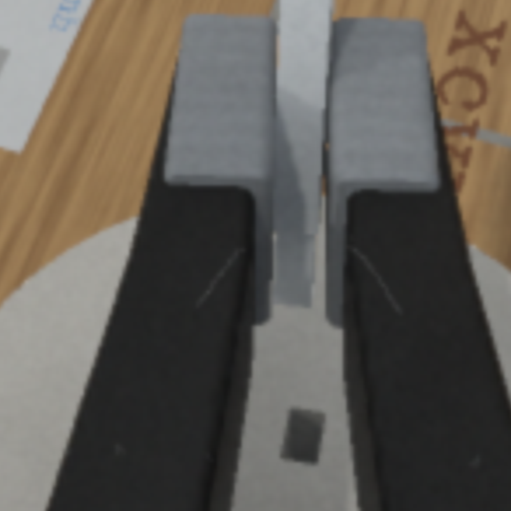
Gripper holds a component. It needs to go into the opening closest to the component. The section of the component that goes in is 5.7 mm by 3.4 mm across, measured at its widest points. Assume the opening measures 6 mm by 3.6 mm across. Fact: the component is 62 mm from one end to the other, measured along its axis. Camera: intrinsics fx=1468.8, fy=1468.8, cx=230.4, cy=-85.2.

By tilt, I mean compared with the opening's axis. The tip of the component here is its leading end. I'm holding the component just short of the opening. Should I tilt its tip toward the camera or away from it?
Away from the camera.

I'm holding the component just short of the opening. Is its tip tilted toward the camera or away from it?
Toward the camera.

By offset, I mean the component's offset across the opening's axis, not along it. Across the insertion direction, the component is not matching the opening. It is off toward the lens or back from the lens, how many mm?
Back from the lens, 1.9 mm.

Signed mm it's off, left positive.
1.1 mm
